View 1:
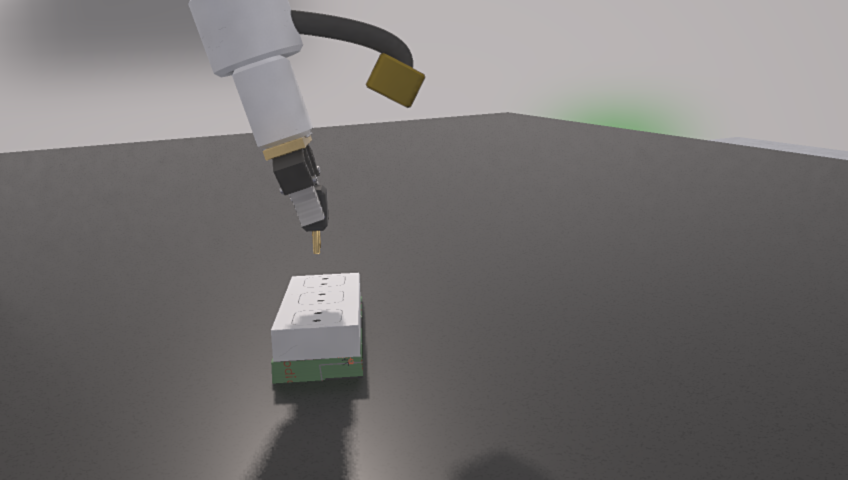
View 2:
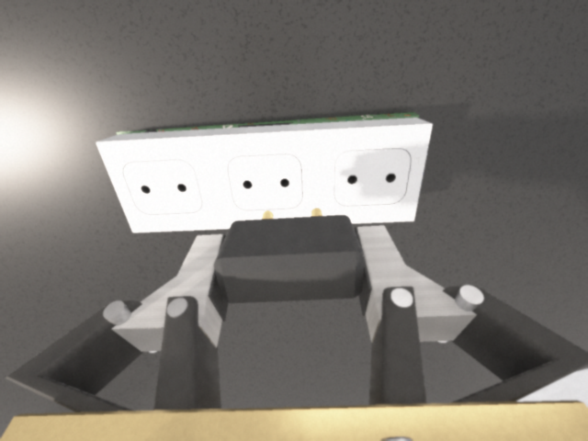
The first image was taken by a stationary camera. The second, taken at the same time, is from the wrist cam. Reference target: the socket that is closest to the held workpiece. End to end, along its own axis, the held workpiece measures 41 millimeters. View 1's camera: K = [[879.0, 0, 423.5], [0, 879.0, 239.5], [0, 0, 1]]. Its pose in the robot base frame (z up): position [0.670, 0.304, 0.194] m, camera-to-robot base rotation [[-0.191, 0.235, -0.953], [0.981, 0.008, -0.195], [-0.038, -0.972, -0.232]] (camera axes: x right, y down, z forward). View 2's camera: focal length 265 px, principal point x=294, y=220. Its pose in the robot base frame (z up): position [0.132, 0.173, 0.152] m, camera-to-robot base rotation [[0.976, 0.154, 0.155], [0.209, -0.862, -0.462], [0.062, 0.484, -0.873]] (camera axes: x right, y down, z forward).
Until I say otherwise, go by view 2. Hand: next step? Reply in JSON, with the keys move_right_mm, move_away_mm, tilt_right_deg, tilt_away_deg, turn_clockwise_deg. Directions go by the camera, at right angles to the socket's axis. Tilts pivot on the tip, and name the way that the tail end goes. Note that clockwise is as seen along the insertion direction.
{"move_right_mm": -13.5, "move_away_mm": 3.3, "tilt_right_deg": 0, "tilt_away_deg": 0, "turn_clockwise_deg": 1}
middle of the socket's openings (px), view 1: x=321, y=297
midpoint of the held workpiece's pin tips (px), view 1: x=317, y=251
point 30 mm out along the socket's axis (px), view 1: x=318, y=253
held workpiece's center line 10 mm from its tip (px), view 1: x=316, y=235
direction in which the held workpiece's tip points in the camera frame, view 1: [0.04, 0.99, 0.16]
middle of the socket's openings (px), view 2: x=266, y=183
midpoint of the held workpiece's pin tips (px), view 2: x=292, y=213
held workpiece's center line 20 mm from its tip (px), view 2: x=291, y=241
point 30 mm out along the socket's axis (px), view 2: x=258, y=210
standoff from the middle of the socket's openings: 33.7 mm
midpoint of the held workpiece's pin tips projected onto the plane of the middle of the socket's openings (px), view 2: x=293, y=182
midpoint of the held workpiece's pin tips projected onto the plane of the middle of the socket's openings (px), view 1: x=320, y=302
